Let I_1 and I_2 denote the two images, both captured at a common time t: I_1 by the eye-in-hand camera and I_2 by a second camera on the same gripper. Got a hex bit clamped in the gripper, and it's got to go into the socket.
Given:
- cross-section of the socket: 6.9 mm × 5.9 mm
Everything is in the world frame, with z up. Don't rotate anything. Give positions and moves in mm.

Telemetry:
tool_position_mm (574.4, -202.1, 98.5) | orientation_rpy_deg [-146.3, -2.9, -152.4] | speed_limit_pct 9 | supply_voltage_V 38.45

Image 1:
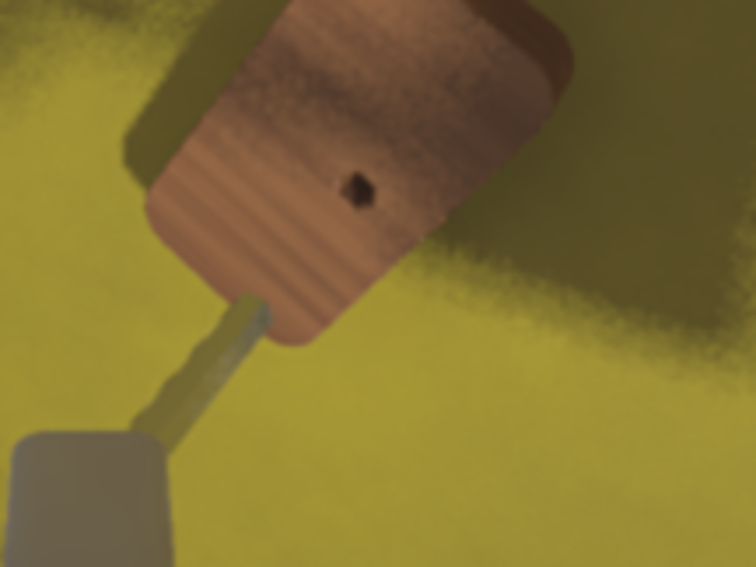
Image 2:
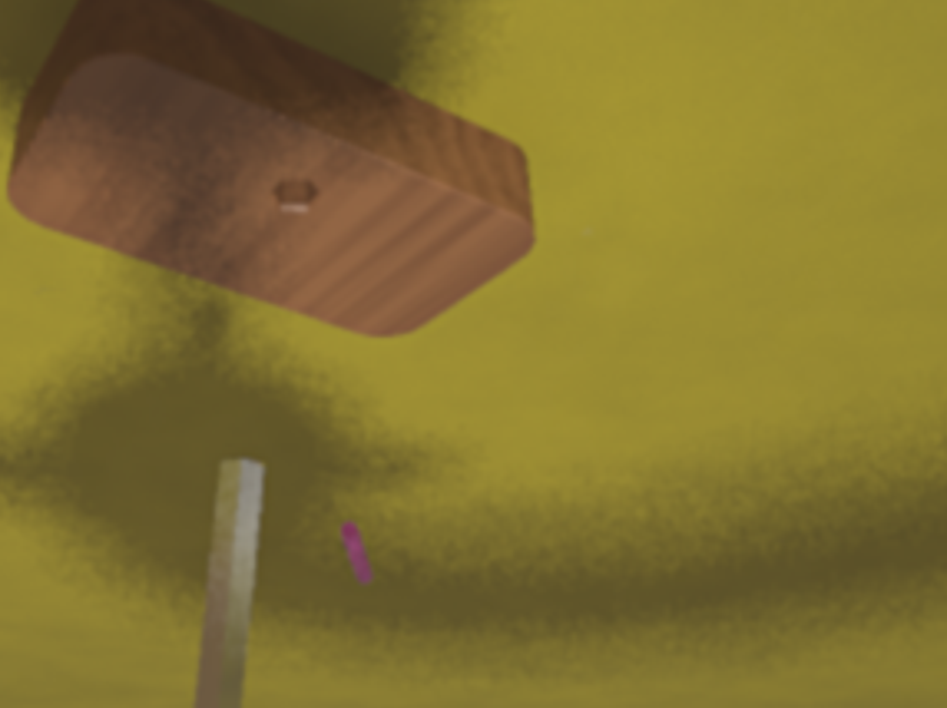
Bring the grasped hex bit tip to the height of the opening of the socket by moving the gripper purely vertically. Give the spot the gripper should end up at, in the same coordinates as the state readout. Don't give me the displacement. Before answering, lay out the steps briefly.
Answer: Now at (574.4, -202.1, 98.5)
Move by (0.0, 0.0, -44.0)
x: 574.4 + 0.0 = 574.4
y: -202.1 + 0.0 = -202.1
z: 98.5 - 44.0 = 54.5
Final answer: (574.4, -202.1, 54.5)

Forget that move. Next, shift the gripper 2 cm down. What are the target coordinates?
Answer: (574.4, -202.1, 78.5)
